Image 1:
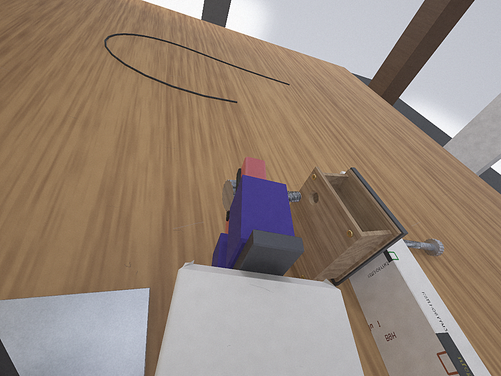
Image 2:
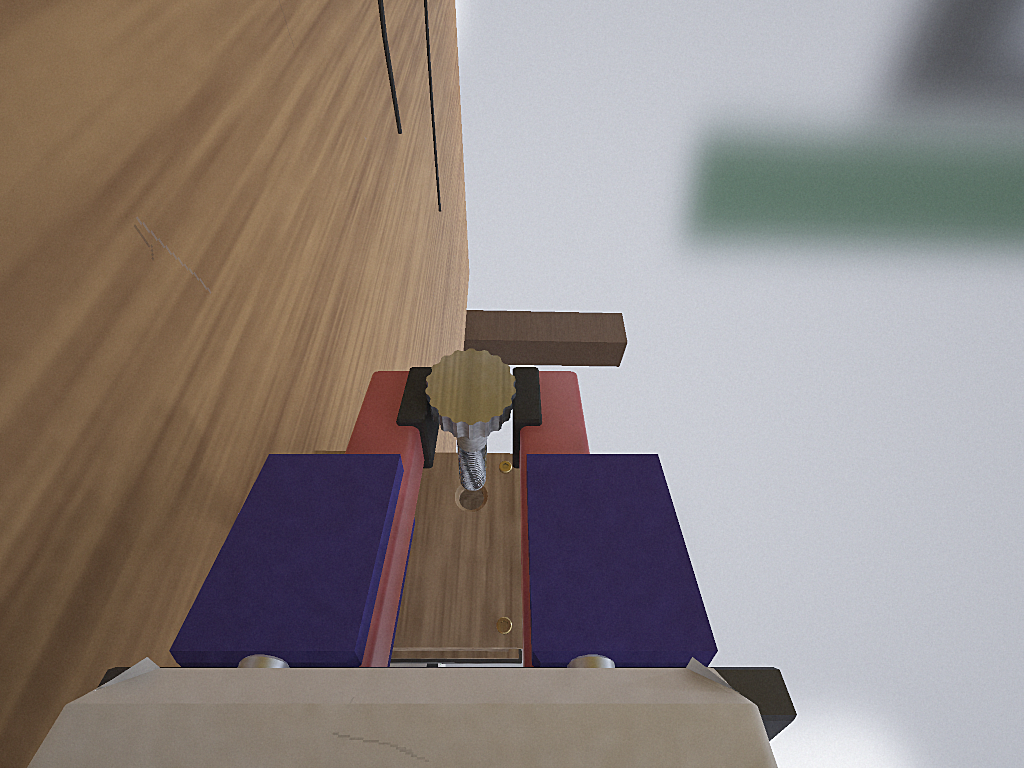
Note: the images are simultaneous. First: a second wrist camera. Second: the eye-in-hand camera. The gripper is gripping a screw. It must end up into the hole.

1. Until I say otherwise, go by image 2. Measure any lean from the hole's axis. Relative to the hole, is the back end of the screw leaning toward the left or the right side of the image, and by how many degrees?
Toward the right side, 2 degrees
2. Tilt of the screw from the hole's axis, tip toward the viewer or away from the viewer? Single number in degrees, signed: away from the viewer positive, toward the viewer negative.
1
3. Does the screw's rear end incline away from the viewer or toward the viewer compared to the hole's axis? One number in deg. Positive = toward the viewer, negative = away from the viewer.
1
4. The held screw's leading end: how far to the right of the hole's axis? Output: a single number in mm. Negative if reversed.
1.0
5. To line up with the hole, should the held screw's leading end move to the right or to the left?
Left
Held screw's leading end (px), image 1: (297, 196)
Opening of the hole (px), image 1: (313, 197)
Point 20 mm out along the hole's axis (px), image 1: (290, 197)
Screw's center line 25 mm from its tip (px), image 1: (267, 196)
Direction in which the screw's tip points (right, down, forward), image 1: [0.89, 0.03, 0.45]
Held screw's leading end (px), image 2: (472, 479)
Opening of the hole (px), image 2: (471, 496)
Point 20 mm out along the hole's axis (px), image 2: (468, 471)
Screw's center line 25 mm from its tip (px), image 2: (472, 442)
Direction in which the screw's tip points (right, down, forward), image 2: [-0.06, 0.54, 0.84]
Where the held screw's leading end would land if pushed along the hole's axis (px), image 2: (474, 496)
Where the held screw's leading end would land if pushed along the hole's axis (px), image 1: (314, 197)
